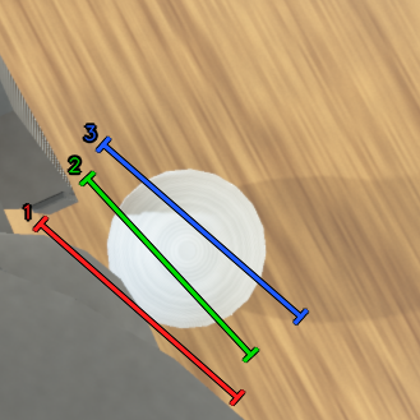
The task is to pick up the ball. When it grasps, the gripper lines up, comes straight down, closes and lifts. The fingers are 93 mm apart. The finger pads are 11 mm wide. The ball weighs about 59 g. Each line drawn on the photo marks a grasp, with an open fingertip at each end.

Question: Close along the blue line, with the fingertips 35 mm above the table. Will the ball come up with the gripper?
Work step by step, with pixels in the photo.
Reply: Open fingertips: (103, 144) and (300, 316)
Way in: clear.
The fingers overlap it by 23 mm from their tips.
Width at the pads: 54 mm
Once gripped, the pads press on it about 15° from head-on.
Weight: about 59 g
Center of mass: (186, 248), 8 mm horizontally from the middle of where it's gripped
The pads can hold that.
Answer: Yes
